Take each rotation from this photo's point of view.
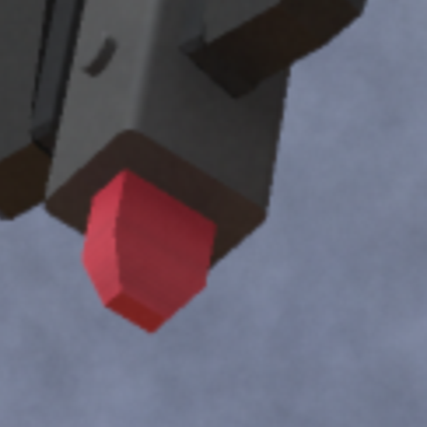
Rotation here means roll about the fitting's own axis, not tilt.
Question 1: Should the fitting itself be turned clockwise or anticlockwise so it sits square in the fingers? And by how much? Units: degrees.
clockwise, 12°
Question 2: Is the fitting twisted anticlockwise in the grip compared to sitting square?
yes
